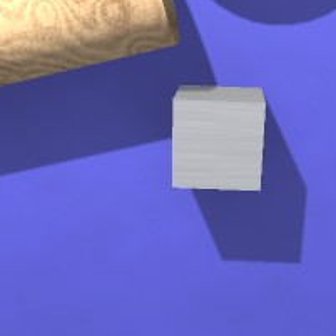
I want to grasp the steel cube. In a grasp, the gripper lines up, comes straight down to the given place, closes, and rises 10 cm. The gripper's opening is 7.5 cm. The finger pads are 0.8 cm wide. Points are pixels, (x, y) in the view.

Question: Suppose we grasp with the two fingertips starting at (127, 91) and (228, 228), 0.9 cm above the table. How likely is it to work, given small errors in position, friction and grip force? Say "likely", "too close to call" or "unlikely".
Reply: unlikely
